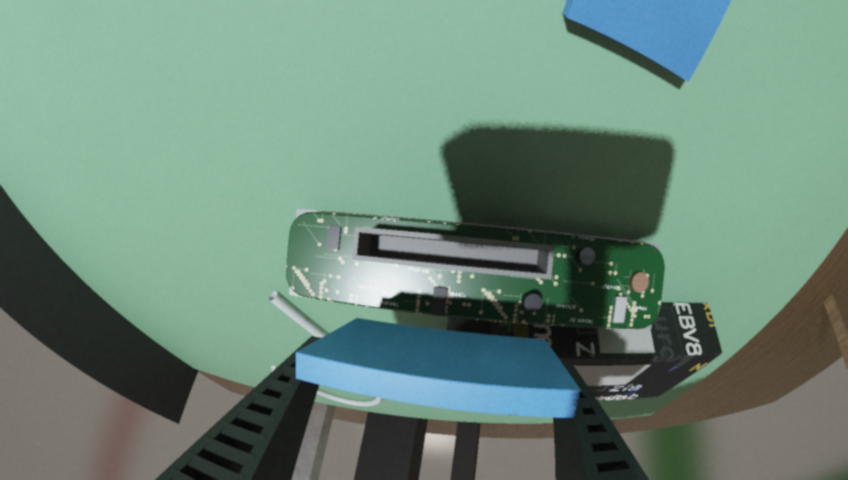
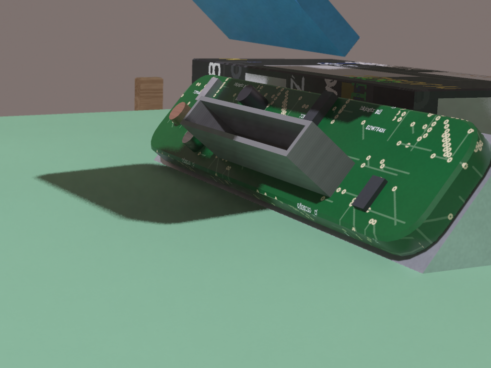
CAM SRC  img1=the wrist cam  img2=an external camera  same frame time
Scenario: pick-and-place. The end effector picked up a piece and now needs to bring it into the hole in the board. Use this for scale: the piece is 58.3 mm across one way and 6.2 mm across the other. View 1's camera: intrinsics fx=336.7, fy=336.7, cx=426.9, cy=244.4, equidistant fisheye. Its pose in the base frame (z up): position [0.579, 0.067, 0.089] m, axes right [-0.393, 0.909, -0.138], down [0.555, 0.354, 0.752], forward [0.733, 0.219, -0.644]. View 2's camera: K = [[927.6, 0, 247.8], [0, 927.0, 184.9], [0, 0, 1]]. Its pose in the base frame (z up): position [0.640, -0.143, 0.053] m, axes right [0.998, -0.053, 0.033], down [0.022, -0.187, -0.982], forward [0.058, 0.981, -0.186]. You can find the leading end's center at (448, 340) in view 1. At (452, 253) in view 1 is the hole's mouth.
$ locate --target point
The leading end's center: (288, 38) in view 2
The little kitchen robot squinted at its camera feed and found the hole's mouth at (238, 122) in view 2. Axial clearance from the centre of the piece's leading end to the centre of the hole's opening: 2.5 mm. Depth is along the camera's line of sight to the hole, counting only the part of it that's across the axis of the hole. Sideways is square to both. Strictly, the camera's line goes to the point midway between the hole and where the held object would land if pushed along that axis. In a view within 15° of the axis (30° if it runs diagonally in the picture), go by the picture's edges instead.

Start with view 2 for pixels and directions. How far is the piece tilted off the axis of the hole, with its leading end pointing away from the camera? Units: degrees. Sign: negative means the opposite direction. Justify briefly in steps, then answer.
Leading end at (288, 38)
10 mm back along its center line: (265, 12)
If it were straight, that would be at (264, 13)
The difference has a component of 0.6 px nearer to the camera
At about 1.43 px/mm, that's 0.6 / 1.43 = 0.4 mm
Its back end leans asin(0.4 / 10) = 2° that way, so its leading end points further from the camera
Final answer: +2
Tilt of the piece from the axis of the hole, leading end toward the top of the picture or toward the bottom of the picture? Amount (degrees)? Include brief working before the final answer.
Leading end at (288, 38)
10 mm back along its center line: (265, 12)
If it were straight, that would be at (264, 13)
The difference has a component of 1.2 px toward the top of the picture
At about 3.88 px/mm, that's 1.2 / 3.88 = 0.3 mm
Its back end leans asin(0.3 / 10) = 2° that way, so its leading end points toward the bottom of the picture
Final answer: Down, 2 degrees
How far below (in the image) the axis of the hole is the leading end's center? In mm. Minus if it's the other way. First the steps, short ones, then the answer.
Leading end at (288, 38), hole at (238, 122)
Gap along the axis ≈ 2.5 mm
Pushed straight in, it lands at (294, 44)
Its miss has a component of 94.7 px toward the top of the picture
Scale that way ≈ 3.81 px/mm
Offset = 94.7 / 3.81 = 24.9 mm
Final answer: -24.9
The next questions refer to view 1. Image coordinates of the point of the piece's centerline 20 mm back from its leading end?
(441, 361)
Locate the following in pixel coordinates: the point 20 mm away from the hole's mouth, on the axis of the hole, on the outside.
(450, 253)
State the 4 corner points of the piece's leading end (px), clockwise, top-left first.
(357, 317), (544, 339), (541, 358), (356, 336)
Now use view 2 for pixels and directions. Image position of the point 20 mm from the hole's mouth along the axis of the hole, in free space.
(185, 73)
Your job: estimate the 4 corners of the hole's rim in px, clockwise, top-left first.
(200, 100), (305, 125), (286, 150), (184, 120)
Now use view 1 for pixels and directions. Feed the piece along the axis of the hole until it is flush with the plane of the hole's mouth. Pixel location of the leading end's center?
(448, 338)
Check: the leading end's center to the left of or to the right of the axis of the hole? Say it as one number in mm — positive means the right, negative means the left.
-1.0
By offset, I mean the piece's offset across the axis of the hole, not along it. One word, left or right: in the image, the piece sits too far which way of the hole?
left
